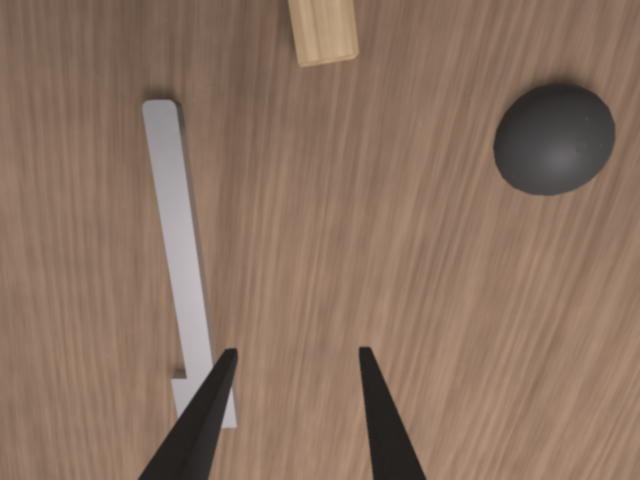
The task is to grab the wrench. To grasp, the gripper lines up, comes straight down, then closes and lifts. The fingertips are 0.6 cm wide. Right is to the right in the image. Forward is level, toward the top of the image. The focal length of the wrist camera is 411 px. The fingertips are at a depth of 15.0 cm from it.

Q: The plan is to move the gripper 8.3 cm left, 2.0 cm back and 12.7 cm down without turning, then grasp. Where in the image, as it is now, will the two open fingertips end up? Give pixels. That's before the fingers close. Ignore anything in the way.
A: (152, 267) and (217, 266)

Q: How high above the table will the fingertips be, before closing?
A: 0.6 cm

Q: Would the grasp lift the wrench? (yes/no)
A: yes

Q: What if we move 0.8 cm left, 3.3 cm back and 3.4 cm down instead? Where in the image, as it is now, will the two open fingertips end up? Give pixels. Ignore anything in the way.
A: (239, 370) and (333, 369)

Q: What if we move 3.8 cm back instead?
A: (244, 436) and (355, 434)

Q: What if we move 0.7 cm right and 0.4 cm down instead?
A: (257, 347) and (375, 345)

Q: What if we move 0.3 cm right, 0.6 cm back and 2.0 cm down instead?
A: (255, 338) and (361, 336)

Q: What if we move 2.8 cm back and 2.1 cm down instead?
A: (251, 379) and (352, 377)

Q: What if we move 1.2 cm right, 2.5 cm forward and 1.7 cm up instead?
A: (262, 316) and (406, 314)

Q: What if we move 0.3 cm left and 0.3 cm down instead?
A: (232, 349) and (350, 347)

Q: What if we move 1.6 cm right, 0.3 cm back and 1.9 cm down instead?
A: (286, 331) and (394, 330)
